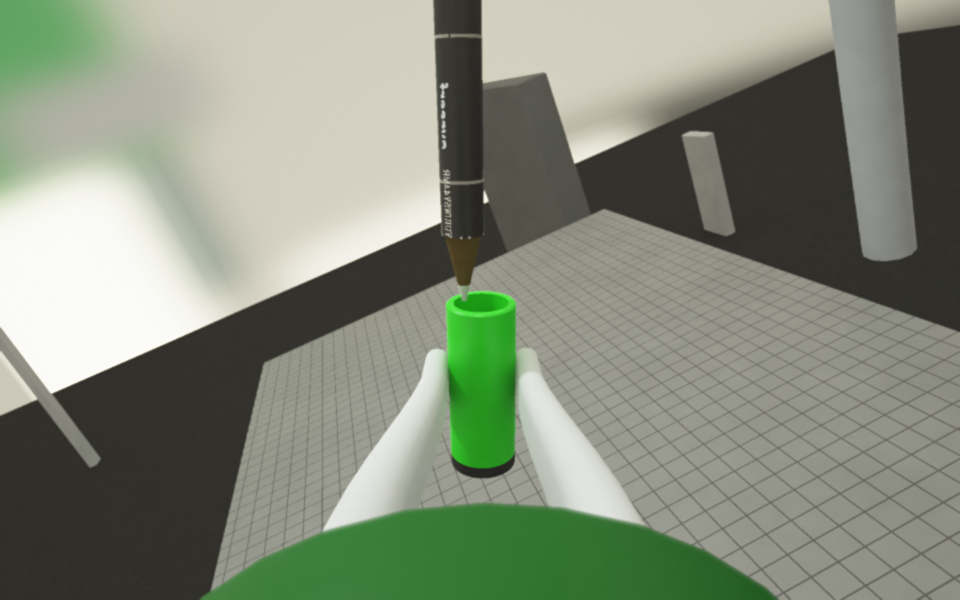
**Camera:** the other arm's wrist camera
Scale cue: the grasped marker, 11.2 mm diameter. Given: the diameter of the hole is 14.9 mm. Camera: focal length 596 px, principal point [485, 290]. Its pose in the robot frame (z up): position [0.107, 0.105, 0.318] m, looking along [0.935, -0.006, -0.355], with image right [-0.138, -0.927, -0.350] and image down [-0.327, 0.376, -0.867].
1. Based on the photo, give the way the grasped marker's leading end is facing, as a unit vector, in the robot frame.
[0.00, 0.34, -0.94]
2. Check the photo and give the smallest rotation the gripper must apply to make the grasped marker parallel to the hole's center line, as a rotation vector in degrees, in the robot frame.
[0, 0, 0]
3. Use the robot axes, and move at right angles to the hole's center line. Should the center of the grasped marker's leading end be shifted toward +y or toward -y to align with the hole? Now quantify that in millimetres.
-y, 4.0 mm
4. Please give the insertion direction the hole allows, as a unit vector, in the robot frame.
[0.00, 0.34, -0.94]
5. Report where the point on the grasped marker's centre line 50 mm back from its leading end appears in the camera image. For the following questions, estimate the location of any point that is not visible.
[459, 106]
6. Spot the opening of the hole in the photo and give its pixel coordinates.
[481, 302]
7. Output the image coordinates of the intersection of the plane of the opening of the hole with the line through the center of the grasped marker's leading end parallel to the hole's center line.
[464, 300]
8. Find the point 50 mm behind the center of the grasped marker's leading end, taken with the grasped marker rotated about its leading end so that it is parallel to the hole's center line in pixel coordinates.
[459, 106]
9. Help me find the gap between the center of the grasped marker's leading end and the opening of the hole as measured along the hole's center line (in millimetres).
0.2 mm
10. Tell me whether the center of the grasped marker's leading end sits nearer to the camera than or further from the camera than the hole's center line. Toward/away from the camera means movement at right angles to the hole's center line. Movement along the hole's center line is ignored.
further
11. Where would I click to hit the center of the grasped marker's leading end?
[464, 300]
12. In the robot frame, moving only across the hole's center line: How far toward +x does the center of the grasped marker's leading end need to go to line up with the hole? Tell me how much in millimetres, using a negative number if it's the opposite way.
-1.9
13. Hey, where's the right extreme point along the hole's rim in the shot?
[508, 301]
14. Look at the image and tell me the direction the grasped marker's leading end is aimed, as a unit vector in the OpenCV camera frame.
[0.01, 0.94, 0.33]
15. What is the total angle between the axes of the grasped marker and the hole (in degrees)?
0.0 degrees
